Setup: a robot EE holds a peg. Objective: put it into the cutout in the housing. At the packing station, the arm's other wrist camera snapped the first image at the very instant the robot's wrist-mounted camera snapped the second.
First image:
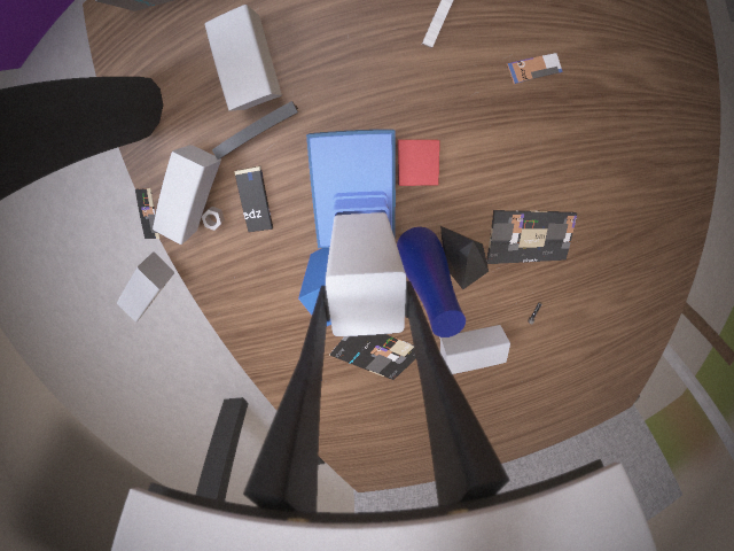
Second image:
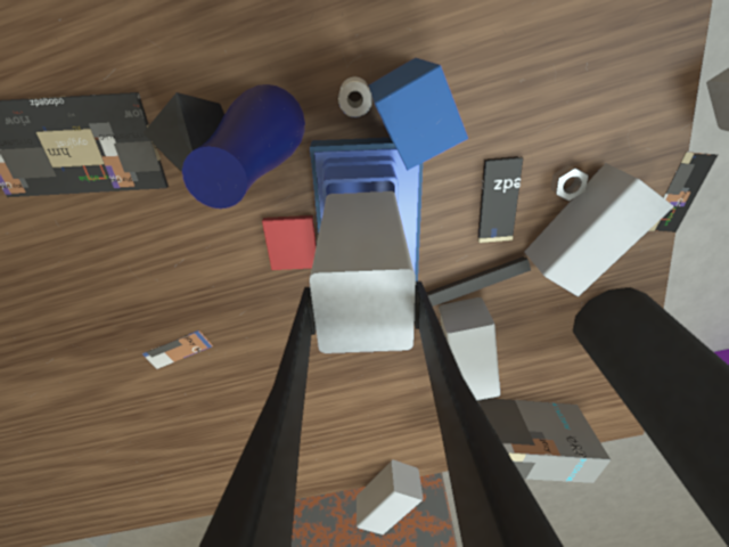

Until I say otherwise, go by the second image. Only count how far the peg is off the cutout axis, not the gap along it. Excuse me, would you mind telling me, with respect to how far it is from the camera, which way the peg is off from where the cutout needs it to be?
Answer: Too far from the camera

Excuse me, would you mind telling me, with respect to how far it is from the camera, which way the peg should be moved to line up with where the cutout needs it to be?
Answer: Nearer the camera
